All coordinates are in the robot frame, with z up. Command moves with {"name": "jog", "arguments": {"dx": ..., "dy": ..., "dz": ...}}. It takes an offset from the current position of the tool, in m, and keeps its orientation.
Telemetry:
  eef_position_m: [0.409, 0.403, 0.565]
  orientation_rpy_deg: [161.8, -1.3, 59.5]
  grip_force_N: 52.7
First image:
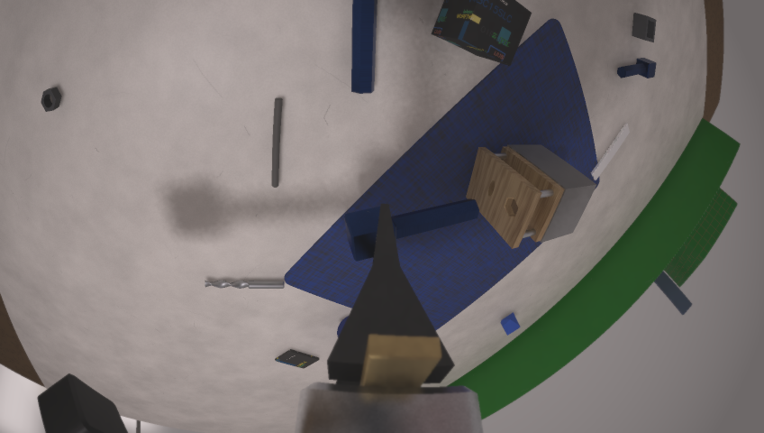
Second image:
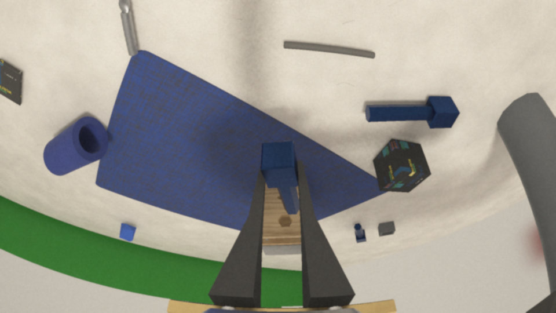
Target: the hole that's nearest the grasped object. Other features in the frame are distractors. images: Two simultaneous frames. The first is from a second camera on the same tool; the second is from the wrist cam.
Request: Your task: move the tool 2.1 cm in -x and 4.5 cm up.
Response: {"name": "jog", "arguments": {"dx": -0.021, "dy": 0.000, "dz": 0.045}}

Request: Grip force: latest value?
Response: 52.7 N
